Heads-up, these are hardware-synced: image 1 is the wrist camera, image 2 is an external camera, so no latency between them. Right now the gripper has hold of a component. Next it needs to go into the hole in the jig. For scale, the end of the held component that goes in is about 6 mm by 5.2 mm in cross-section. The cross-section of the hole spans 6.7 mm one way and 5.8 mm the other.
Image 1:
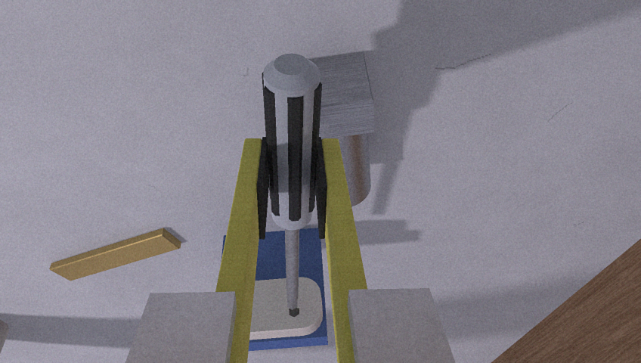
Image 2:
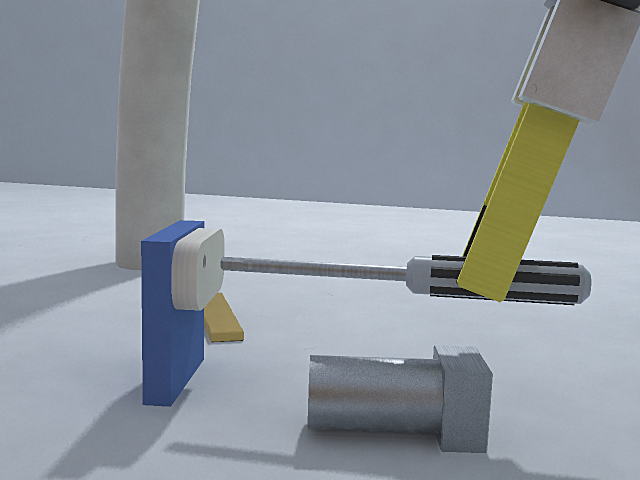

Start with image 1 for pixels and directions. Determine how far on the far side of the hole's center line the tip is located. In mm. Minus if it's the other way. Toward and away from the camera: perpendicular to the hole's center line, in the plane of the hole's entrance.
+0.3
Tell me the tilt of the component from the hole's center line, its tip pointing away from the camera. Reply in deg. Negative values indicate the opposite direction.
+1.8
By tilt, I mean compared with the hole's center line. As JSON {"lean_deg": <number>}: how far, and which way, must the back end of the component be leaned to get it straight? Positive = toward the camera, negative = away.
{"lean_deg": -1.8}
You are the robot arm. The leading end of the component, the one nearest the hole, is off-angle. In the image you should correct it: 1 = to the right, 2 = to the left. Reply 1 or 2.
1
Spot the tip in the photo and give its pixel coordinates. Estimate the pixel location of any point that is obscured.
[292, 304]
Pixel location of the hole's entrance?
[294, 311]
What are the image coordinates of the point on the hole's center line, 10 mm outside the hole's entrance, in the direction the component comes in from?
[292, 303]
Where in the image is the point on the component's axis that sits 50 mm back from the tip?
[292, 256]
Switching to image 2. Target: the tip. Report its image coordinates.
[222, 263]
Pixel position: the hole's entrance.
[204, 262]
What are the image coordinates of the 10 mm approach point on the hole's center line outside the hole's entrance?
[227, 263]
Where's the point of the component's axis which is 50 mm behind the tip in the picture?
[336, 270]
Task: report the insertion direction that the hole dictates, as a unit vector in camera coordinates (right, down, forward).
[-1.00, -0.04, 0.07]
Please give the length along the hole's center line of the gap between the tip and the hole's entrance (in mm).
7.6 mm
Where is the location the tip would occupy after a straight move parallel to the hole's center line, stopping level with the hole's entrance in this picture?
[204, 262]
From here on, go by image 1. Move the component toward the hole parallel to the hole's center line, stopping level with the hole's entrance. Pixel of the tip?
[293, 310]
